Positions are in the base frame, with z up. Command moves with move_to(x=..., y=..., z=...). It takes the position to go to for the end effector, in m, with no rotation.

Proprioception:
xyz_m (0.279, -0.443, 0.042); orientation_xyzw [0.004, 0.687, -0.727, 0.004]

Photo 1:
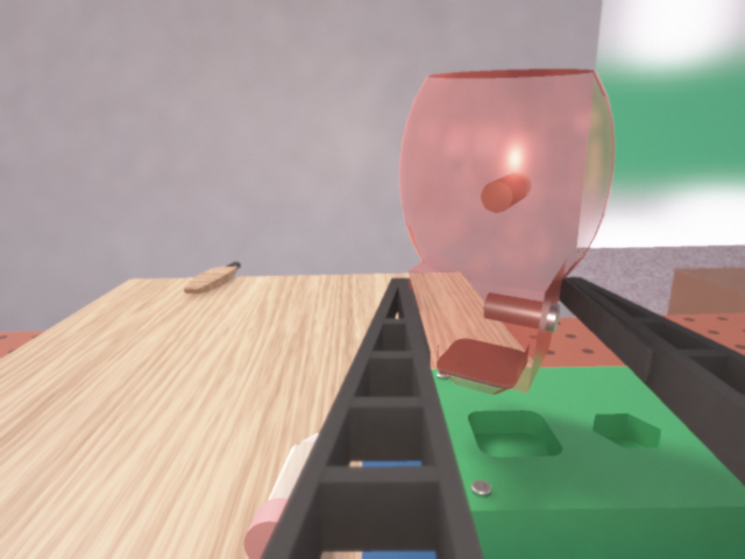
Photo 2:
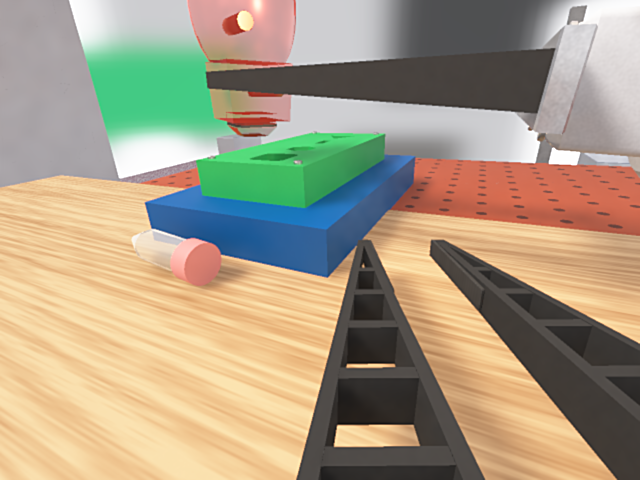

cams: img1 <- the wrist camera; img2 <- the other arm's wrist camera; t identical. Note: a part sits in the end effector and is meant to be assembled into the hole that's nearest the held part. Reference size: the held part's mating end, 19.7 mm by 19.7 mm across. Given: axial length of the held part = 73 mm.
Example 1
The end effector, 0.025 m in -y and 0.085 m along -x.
move_to(x=0.194, y=-0.468, z=0.042)
